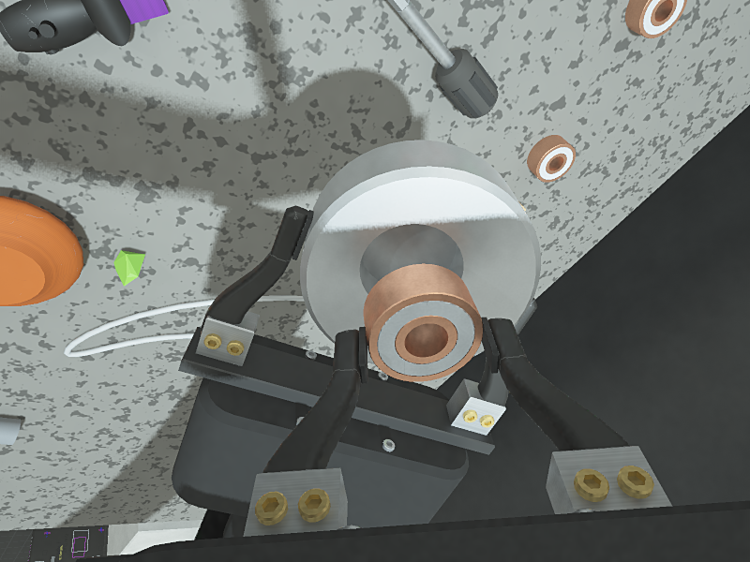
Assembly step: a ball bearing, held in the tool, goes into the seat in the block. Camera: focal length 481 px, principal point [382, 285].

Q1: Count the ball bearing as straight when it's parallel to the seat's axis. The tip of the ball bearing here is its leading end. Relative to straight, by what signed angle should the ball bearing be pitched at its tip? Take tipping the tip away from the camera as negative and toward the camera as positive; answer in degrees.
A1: -2°
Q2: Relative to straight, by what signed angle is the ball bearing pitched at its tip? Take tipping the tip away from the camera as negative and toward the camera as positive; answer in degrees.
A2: +2°
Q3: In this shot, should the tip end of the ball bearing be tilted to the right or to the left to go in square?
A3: It should be tilted to the right.
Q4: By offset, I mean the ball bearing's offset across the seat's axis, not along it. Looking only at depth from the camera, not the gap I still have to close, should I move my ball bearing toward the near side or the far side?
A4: Toward the near side.
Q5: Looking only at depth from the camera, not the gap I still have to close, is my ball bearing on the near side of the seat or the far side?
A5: It's on the far side.
